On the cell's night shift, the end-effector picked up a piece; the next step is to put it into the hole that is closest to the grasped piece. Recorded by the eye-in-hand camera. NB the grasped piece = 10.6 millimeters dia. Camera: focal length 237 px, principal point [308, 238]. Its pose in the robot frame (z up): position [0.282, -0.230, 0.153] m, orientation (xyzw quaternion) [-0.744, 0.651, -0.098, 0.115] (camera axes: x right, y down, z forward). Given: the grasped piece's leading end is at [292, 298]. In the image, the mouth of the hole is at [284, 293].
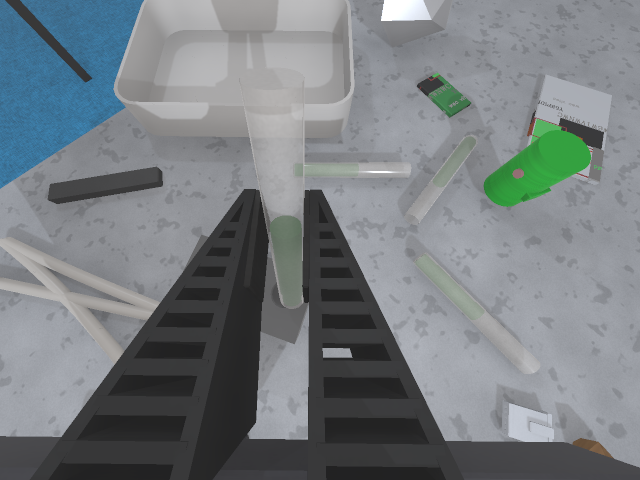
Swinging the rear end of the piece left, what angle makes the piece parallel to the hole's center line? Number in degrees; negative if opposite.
+1

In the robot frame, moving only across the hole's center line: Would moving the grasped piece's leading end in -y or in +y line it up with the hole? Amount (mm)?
+y, 4.2 mm

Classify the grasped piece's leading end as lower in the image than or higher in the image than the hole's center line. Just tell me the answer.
lower

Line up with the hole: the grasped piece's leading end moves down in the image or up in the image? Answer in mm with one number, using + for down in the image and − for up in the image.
-2.1

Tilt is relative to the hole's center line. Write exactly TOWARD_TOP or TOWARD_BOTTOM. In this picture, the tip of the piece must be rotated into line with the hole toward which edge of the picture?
TOWARD_TOP

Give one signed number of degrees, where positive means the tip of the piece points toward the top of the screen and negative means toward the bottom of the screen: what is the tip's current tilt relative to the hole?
-22

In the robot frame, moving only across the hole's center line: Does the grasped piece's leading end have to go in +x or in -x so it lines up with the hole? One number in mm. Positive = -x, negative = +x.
-1.6

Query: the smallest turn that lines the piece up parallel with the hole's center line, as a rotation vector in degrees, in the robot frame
[2, -22, 0]

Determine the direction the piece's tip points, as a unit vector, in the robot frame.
[-0.37, -0.03, -0.93]

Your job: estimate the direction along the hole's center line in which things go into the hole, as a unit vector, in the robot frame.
[0.00, 0.00, -1.00]

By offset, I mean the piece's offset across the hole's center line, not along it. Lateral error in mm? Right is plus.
4.0 mm

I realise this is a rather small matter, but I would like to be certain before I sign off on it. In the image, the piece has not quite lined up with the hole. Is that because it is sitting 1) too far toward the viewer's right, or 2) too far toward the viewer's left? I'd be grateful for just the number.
1
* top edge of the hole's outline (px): [284, 281]
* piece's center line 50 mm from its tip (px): [284, 216]
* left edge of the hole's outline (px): [272, 293]
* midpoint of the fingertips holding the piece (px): [285, 207]
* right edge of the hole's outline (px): [296, 293]
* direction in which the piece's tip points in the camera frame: [-0.01, 0.63, 0.78]
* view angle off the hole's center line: 7°
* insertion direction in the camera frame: [0.00, 0.30, 0.95]

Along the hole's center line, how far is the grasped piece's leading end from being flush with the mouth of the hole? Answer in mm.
Hard to tell when looking along the axis: about 0 to 12 mm. A side view would help.
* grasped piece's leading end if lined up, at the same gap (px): [283, 293]
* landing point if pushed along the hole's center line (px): [293, 298]
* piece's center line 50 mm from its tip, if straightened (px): [277, 285]
